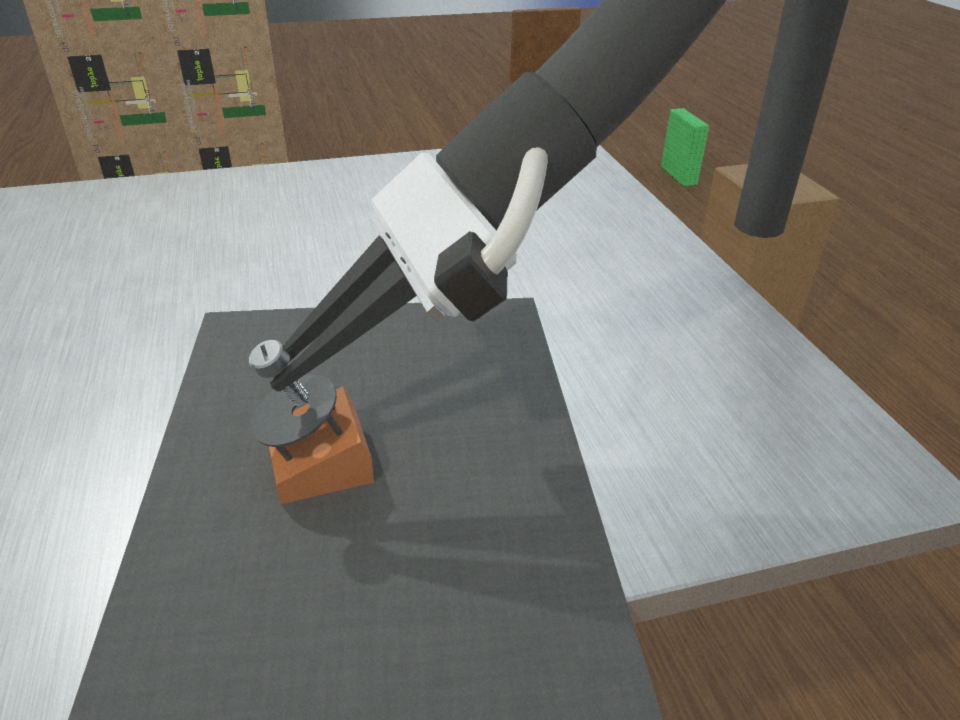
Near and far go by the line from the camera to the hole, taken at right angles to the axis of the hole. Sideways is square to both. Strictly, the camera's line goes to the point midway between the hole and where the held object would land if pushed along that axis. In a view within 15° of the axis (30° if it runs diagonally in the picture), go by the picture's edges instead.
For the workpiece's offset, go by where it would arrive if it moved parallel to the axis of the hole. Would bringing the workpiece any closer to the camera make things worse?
Yes

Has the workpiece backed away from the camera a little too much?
No

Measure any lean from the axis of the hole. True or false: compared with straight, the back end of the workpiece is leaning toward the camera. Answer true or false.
true

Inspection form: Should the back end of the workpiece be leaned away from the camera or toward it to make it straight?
The back end should be leaned 6° away from the camera.

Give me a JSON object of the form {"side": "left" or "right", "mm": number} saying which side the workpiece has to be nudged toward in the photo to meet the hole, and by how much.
{"side": "left", "mm": 3.7}

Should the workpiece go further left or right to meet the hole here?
left
